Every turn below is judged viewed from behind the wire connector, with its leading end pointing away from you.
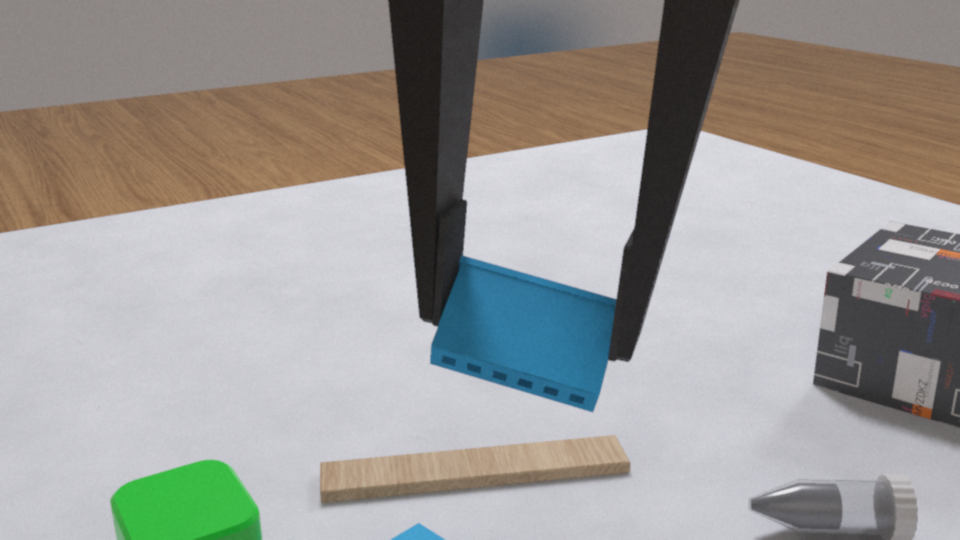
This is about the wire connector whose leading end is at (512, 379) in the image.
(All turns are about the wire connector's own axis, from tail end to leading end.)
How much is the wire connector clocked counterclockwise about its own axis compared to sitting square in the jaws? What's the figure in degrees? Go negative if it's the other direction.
10
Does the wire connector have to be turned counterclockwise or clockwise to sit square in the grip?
clockwise
